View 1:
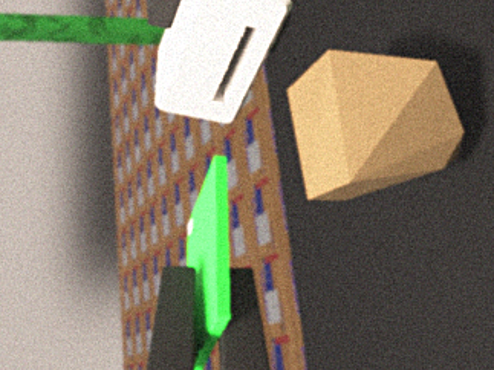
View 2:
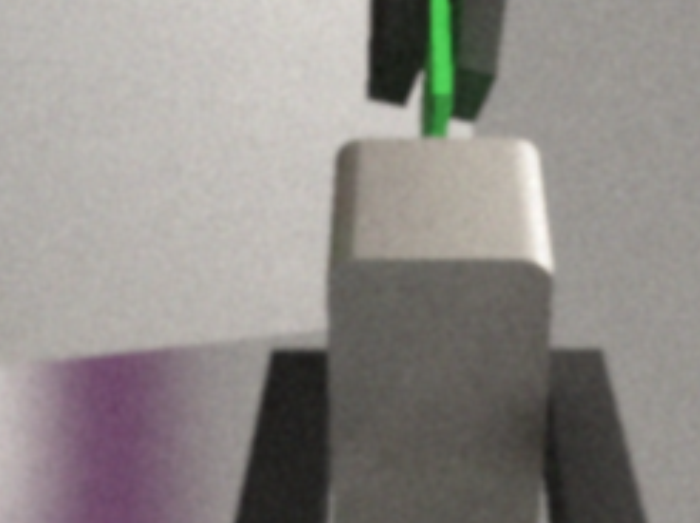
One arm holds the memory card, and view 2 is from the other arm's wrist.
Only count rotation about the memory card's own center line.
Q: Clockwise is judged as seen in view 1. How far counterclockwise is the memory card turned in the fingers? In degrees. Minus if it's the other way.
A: -12

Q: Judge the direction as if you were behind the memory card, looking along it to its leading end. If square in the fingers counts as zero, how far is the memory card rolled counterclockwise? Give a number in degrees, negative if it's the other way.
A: -12

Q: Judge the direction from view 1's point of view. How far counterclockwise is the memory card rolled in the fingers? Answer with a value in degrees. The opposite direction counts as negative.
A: -12
